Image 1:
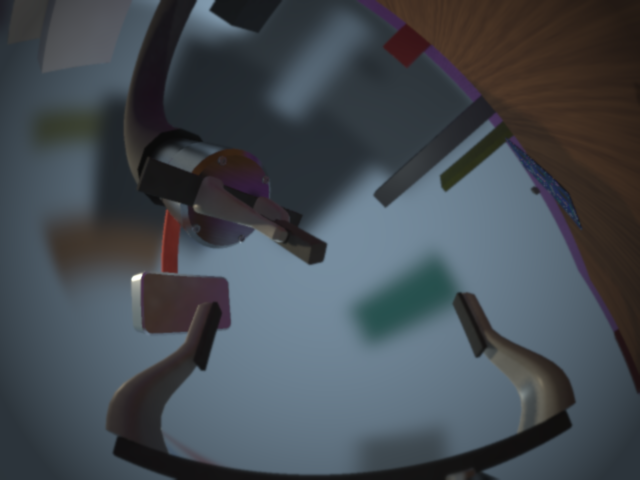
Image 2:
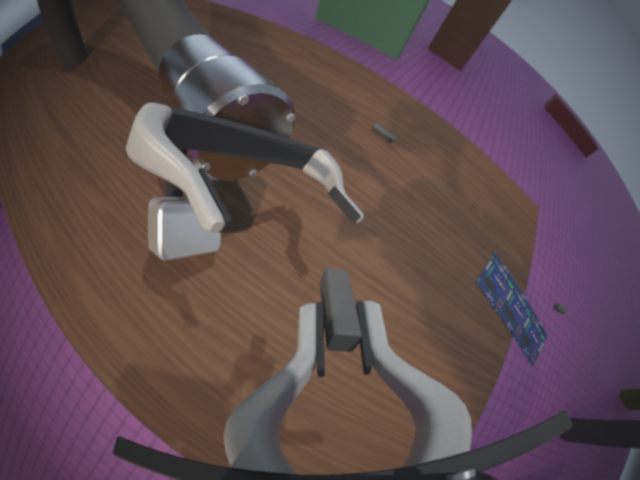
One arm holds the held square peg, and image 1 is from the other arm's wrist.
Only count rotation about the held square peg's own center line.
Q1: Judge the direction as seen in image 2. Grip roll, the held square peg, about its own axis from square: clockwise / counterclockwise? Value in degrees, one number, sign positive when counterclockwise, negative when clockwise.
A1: -19
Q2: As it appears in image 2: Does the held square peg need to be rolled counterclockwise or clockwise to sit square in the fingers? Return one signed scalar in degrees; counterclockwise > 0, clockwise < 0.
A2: 19
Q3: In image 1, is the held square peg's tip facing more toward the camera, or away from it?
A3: Toward
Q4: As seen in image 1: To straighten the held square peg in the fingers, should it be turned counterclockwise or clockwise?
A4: Clockwise
